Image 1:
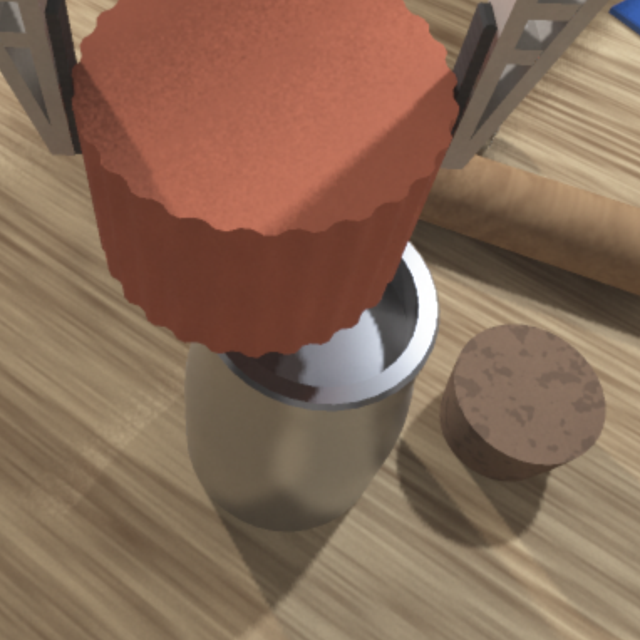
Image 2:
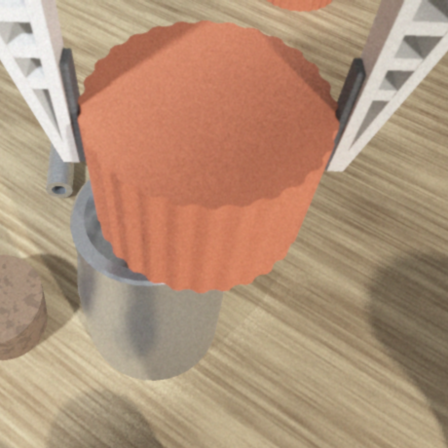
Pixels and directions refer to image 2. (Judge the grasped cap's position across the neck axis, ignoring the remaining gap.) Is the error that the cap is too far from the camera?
No
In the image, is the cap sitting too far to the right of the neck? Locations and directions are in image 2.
Yes
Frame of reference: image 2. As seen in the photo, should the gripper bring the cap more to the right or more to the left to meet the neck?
It should bring it more to the left.
